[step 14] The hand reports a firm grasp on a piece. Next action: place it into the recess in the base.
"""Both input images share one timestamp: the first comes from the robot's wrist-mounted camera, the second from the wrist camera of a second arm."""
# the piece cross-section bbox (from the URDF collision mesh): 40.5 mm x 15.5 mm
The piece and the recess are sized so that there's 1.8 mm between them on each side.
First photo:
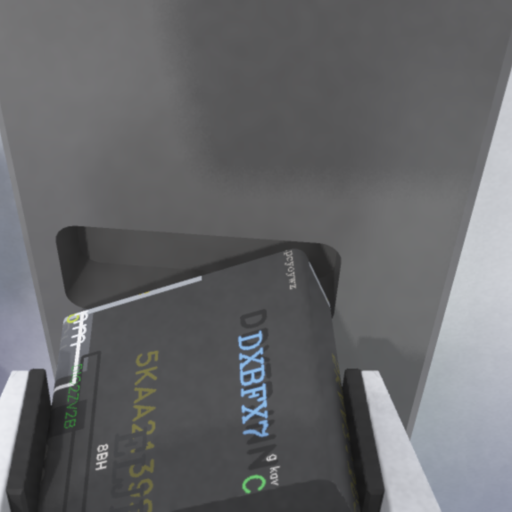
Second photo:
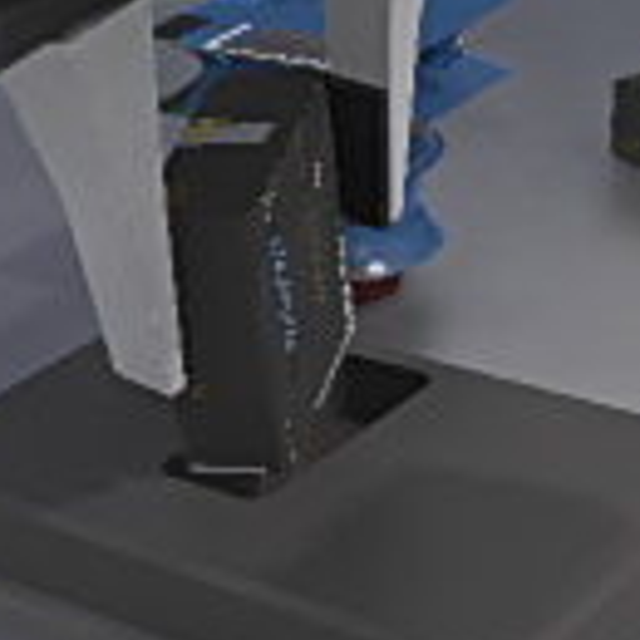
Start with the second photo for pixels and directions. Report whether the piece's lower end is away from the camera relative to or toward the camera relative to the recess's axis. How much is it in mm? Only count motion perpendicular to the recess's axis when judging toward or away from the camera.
Away, 3 mm

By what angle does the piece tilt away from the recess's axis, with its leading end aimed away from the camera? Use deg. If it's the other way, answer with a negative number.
6

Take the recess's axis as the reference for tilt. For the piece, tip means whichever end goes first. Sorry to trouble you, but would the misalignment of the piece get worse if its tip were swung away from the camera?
Yes

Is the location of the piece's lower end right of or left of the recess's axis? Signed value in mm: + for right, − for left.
-3

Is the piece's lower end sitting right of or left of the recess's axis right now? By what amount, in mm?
Left, 3 mm

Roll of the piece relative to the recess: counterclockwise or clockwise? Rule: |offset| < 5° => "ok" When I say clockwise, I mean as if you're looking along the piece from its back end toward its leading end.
Counterclockwise

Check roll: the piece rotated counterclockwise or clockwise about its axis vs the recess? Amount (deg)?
Counterclockwise, 22°

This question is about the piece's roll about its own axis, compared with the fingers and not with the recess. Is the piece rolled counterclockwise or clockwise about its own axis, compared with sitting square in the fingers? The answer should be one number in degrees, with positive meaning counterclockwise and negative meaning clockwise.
23

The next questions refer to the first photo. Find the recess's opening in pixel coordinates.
[196, 278]

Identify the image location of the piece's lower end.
[195, 314]

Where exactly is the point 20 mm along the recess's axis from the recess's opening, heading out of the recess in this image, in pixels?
[179, 379]

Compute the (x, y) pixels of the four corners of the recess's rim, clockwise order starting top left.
[52, 224], [343, 244], [332, 329], [67, 307]

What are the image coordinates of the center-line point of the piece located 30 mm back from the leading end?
[195, 482]

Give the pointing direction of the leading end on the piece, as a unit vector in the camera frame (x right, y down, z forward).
[0.00, -0.70, 0.71]

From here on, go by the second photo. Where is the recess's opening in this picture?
[299, 422]

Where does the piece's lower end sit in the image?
[273, 391]

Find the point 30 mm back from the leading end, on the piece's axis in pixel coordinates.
[242, 198]

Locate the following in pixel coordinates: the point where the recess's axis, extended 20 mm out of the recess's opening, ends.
[291, 290]

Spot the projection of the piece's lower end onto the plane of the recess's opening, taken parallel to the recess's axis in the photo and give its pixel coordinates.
[275, 415]

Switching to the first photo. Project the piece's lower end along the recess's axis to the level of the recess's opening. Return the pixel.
[198, 296]

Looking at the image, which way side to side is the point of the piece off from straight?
Left

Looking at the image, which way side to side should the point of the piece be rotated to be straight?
Right
